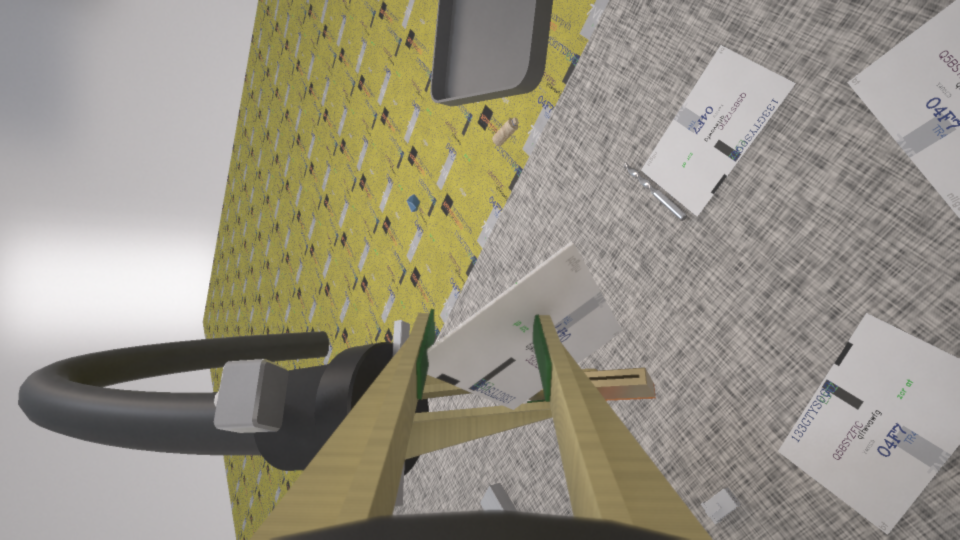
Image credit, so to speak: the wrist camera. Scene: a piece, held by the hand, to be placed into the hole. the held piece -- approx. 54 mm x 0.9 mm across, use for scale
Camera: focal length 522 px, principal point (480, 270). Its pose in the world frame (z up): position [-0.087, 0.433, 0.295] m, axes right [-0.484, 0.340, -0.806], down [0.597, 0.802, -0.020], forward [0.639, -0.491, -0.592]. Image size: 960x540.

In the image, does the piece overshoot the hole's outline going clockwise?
No.

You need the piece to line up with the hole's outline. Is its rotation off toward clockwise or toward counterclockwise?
It's off toward counterclockwise.

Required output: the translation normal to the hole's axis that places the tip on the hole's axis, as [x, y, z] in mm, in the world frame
[1.3, -2.0, 0.9]

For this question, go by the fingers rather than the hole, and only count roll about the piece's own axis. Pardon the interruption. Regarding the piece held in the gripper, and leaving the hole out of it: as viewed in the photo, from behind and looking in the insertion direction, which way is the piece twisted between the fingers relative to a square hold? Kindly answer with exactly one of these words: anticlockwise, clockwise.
anticlockwise

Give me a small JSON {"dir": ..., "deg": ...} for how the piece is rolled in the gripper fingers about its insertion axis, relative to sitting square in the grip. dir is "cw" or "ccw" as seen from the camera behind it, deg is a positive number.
{"dir": "ccw", "deg": 32}

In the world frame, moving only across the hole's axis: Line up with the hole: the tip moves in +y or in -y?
-y

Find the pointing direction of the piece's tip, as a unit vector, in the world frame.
[0.58, 0.00, -0.82]

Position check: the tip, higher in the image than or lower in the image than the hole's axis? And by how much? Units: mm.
1.2 mm lower

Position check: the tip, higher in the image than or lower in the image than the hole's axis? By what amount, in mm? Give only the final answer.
1.2 mm lower

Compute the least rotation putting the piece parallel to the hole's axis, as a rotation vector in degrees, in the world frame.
[0, 0, 0]

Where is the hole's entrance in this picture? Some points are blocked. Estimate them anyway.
(576, 379)

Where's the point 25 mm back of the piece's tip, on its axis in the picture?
(550, 356)

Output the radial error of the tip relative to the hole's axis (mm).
2.5

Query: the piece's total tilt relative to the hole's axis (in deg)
0
